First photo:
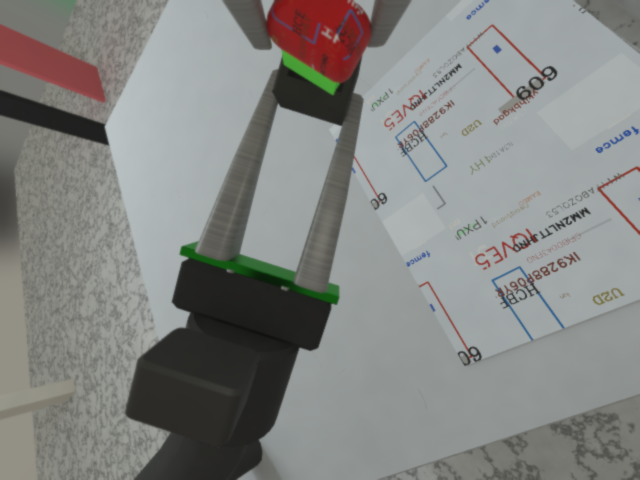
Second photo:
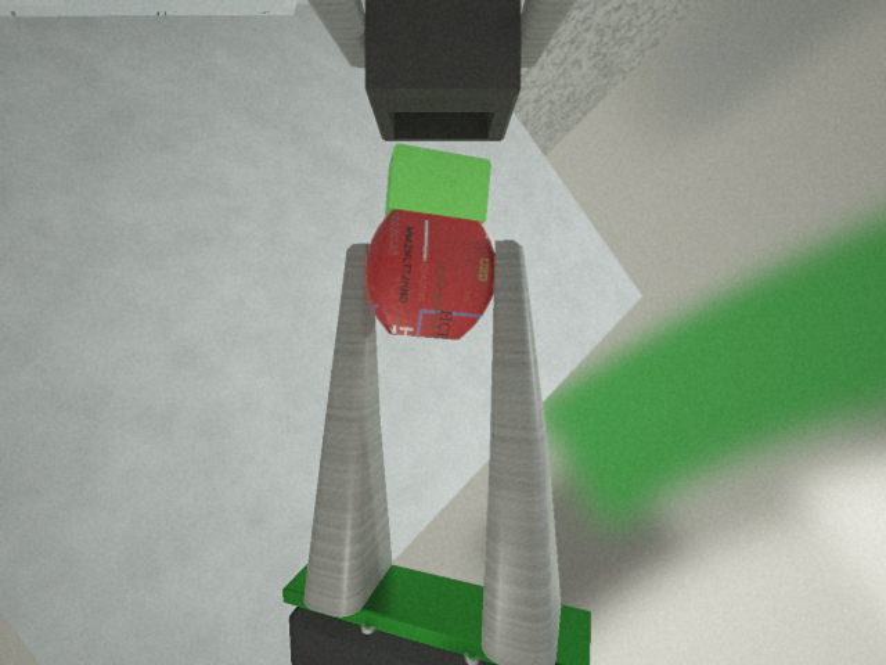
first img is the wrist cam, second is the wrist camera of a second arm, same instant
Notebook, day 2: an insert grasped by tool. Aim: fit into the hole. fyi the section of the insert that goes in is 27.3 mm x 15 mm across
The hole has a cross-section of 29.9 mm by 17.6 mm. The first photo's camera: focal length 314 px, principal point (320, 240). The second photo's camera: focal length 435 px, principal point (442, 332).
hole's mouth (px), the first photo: (319, 67)
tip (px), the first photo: (316, 66)
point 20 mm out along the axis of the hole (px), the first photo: (317, 47)
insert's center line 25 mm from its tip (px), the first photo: (318, 41)
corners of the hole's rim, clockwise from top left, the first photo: (296, 41), (351, 58), (341, 92), (286, 75)
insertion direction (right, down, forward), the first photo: [0.04, -0.11, 0.99]
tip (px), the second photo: (438, 160)
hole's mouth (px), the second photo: (441, 126)
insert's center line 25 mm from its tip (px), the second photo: (431, 246)
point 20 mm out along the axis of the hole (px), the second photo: (441, 193)
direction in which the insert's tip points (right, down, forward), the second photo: [0.09, -1.00, -0.02]
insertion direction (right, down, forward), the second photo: [0.00, -1.00, -0.03]
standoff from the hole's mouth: 11.8 mm
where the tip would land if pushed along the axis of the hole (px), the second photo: (438, 118)
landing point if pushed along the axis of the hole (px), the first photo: (317, 76)
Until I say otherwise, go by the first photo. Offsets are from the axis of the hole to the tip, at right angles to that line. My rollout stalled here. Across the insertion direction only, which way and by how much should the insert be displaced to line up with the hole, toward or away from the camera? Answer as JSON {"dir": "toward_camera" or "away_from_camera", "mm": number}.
{"dir": "away_from_camera", "mm": 4.7}
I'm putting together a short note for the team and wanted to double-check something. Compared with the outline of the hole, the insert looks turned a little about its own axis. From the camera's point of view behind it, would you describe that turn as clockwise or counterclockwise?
Clockwise
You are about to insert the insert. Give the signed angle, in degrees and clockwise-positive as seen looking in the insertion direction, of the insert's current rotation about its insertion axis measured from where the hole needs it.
+12.3°
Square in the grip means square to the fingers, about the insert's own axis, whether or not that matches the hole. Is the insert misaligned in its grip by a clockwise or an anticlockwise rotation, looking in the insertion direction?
Clockwise
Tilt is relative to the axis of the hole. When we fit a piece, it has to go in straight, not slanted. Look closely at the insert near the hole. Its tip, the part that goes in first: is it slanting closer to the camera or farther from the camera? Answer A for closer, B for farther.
B
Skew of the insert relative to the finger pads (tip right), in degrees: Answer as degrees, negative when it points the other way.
-2.8
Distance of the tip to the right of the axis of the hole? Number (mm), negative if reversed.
-1.4
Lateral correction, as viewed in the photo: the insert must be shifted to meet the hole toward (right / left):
Right
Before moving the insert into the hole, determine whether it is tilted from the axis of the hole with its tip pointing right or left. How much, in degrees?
4.6° left
